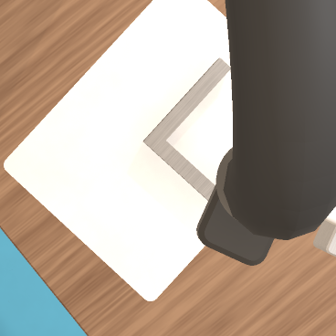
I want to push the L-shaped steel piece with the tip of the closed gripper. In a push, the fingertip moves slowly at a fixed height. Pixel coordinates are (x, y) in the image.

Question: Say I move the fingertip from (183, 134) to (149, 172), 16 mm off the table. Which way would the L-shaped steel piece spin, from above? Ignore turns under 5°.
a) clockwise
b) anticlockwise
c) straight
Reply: c
